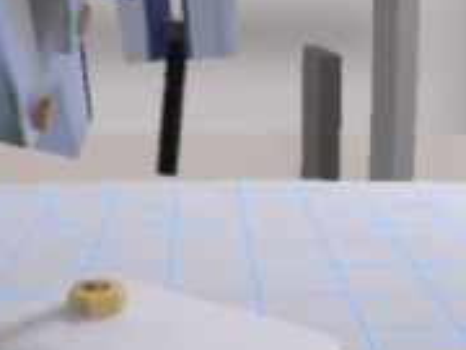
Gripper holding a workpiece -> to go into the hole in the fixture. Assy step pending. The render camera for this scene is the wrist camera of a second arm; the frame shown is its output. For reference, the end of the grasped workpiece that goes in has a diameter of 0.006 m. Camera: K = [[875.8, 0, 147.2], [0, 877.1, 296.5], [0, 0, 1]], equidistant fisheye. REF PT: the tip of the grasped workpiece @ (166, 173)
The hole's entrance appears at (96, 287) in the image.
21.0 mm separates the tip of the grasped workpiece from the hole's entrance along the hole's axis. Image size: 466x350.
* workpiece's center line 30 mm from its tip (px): (176, 56)
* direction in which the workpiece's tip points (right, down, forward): [-0.08, 0.92, 0.39]
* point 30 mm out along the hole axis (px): (90, 159)
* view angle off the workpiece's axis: 75 degrees
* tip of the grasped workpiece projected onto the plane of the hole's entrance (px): (168, 252)
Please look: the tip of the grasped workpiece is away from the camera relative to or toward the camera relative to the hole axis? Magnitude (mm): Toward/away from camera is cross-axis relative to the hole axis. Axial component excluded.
away, 25 mm
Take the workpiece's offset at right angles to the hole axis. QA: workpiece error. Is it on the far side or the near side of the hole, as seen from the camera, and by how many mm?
Far side, 25 mm
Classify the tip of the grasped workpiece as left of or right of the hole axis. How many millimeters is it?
right, 18 mm
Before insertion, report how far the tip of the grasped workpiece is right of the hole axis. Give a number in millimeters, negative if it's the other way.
18
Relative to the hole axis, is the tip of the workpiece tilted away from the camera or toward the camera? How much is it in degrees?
away, 3 degrees
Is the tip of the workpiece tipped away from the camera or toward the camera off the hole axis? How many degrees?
away, 3 degrees
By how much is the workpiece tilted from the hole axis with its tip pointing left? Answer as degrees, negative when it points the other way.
6
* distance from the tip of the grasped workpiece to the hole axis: 31 mm
